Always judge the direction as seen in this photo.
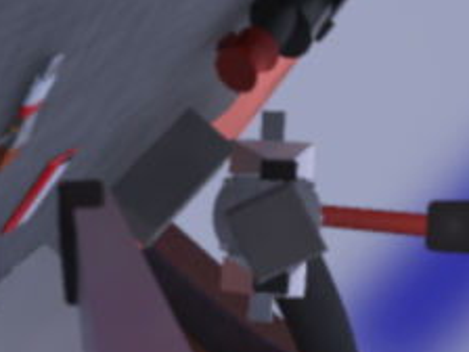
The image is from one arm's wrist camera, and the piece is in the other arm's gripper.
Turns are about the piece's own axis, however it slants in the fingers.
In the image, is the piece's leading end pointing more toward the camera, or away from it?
Toward
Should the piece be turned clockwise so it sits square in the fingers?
Yes
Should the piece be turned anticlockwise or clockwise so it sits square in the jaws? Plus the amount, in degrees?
30 deg clockwise
